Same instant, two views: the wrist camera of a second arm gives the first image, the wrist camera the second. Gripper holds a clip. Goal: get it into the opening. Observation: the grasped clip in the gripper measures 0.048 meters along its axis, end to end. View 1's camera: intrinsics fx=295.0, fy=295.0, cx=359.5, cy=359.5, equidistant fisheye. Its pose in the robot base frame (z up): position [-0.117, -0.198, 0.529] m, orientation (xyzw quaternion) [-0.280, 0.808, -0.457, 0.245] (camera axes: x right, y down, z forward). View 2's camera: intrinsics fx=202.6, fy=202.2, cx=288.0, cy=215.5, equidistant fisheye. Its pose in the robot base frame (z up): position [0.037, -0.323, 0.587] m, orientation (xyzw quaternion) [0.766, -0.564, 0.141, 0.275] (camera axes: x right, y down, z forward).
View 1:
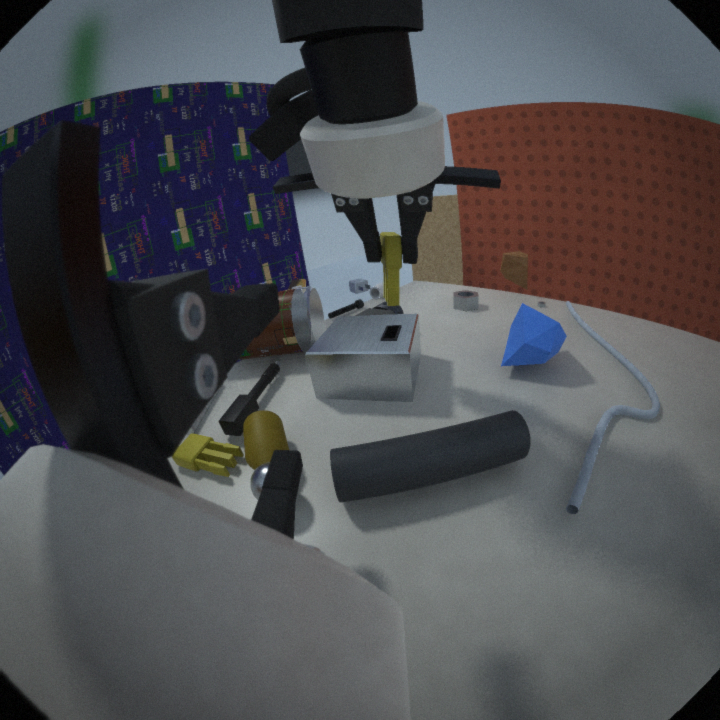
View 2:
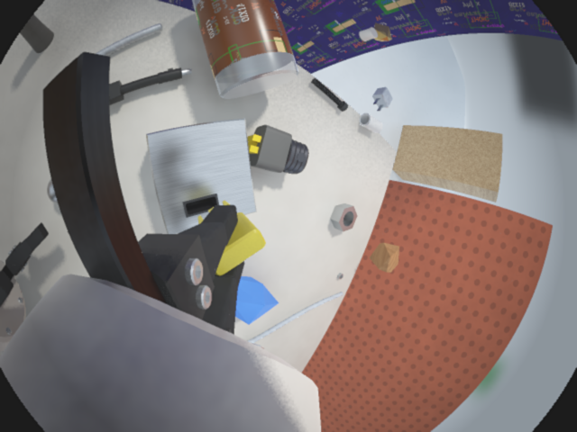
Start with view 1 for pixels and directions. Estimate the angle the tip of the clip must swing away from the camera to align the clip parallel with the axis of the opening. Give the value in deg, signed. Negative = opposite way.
-2
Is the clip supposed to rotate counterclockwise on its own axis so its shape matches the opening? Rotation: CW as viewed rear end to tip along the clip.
no
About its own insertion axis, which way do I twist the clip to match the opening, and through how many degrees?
Clockwise, through 19 degrees.
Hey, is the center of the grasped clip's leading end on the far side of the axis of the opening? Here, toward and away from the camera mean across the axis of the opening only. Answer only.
yes
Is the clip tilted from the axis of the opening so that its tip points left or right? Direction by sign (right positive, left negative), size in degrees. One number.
-6
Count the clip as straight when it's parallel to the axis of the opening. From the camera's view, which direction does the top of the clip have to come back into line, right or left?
Left
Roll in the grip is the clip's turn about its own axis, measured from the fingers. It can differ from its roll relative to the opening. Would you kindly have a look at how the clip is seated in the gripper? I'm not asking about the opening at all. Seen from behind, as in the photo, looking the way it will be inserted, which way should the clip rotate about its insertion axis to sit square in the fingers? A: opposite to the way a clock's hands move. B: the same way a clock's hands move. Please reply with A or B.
B
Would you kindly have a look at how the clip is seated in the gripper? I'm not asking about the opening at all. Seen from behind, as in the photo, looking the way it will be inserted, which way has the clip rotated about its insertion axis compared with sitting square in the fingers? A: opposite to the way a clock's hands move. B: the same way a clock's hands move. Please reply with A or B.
A
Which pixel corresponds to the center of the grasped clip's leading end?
x=391, y=301
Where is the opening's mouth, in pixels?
x=391, y=331
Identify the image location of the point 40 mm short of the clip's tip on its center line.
x=390, y=245
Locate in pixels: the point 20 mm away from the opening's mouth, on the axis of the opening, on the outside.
x=388, y=305
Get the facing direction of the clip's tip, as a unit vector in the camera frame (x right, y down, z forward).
[0.05, 0.86, 0.51]
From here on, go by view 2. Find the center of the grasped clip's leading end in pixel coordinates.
x=214, y=213
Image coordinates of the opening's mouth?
x=201, y=205
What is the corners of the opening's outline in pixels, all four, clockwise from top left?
x=185, y=203, x=215, y=196, x=217, y=207, x=187, y=215
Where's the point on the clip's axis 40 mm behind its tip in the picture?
x=232, y=244
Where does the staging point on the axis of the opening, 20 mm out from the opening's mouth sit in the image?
x=206, y=212
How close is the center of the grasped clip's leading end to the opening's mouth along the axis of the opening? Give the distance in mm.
22.1 mm
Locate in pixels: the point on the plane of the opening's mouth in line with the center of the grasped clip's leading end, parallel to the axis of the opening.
x=208, y=205
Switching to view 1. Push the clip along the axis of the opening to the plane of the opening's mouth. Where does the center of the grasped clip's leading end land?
x=394, y=329
